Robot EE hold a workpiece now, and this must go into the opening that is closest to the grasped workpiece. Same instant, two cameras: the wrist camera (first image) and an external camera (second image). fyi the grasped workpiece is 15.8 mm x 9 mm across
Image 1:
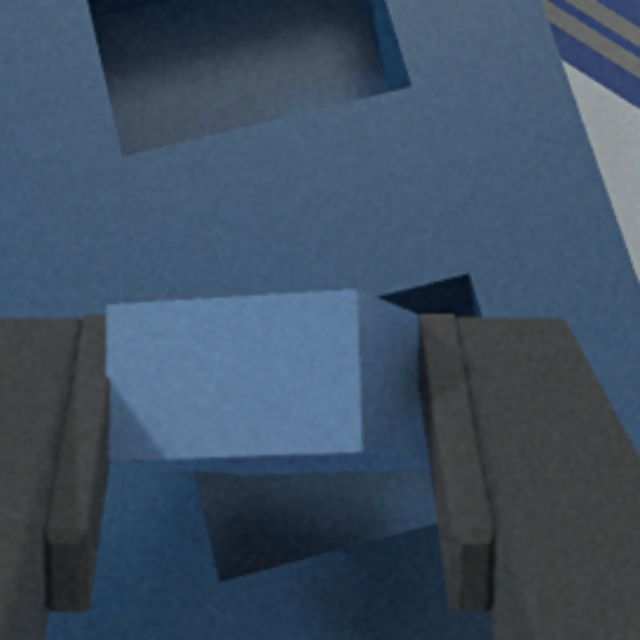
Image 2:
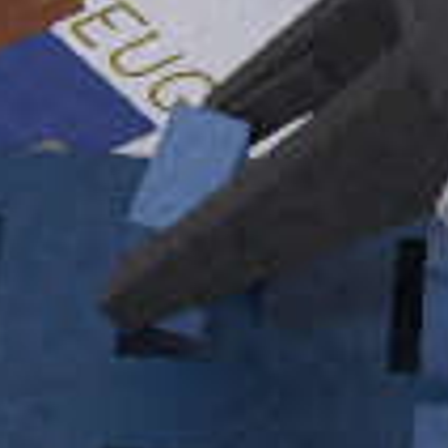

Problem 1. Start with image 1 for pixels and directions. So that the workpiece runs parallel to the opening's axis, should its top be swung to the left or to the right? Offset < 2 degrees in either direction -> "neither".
Right
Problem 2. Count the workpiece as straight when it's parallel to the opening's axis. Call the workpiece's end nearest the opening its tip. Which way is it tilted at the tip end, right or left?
right
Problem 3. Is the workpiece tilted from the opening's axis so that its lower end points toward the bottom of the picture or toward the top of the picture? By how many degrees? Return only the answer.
7 degrees up
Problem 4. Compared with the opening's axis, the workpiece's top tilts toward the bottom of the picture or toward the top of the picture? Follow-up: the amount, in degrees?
7 degrees down
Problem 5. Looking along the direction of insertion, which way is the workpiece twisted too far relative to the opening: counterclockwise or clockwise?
clockwise
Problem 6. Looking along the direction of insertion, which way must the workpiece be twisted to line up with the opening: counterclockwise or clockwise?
counterclockwise
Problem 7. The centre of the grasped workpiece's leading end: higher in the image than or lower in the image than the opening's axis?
Higher
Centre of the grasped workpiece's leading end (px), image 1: (347, 403)
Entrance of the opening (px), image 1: (349, 421)
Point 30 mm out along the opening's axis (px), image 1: (375, 323)
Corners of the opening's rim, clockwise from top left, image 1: (166, 350), (469, 272), (537, 495), (219, 582)
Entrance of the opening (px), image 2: (192, 292)
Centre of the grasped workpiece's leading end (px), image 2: (186, 270)
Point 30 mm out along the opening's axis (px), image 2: (196, 91)
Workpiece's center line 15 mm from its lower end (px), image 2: (188, 209)
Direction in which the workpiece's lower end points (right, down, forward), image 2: [0.07, 0.44, 0.89]
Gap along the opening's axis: 3.3 mm
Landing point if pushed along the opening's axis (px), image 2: (186, 292)
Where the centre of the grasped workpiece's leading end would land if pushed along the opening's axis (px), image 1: (345, 412)
